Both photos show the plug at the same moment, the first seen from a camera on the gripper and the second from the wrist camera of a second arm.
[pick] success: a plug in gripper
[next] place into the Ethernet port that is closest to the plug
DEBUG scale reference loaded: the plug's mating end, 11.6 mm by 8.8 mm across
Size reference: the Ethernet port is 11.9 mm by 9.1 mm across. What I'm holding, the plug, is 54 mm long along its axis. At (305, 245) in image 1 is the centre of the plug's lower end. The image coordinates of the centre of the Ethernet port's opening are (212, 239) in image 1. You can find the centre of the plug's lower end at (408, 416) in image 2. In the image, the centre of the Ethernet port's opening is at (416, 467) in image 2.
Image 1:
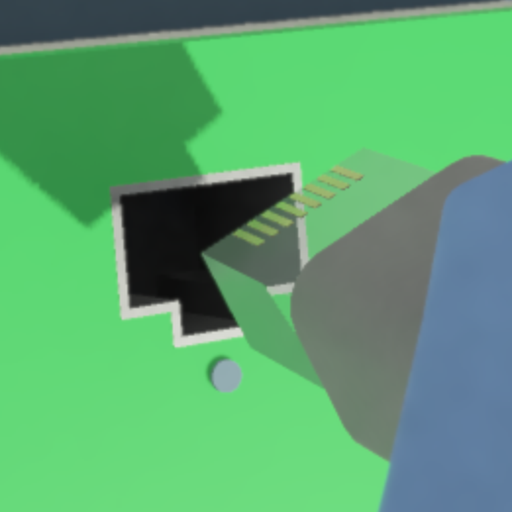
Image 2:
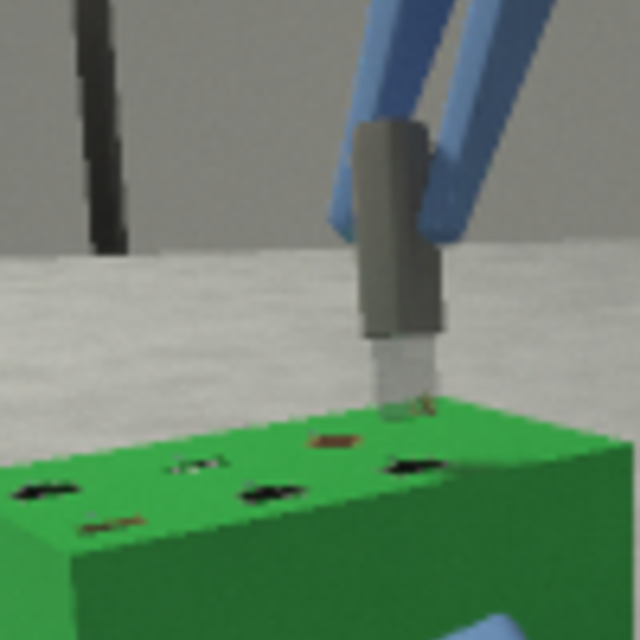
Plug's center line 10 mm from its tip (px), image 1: (383, 280)
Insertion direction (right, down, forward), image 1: [-0.52, 0.07, 0.85]
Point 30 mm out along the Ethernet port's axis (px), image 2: (411, 309)
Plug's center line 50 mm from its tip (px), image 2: (391, 147)
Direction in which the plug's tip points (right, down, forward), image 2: [0.06, 1.00, 0.07]
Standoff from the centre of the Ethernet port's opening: 9.9 mm
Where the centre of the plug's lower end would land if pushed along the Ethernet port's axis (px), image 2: (410, 468)
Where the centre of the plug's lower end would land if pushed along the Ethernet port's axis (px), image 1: (230, 238)
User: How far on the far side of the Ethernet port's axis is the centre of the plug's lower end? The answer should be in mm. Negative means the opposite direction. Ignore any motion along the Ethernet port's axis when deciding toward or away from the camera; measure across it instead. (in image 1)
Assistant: 1.2
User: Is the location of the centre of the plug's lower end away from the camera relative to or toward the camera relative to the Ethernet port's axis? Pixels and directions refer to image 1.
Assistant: Away
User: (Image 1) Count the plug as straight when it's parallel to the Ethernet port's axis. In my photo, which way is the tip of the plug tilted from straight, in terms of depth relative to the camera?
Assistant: Away from the camera
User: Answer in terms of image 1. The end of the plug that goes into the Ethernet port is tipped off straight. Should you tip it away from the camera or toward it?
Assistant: toward
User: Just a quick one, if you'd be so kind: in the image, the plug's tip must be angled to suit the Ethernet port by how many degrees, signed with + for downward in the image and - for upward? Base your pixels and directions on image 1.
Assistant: +9°
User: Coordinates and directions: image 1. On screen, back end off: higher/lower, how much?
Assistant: Lower, 9°
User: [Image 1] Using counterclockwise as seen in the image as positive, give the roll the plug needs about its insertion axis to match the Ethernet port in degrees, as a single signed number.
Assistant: -26
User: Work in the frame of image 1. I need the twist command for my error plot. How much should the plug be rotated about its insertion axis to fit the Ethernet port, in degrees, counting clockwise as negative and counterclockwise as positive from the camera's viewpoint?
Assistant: -26°
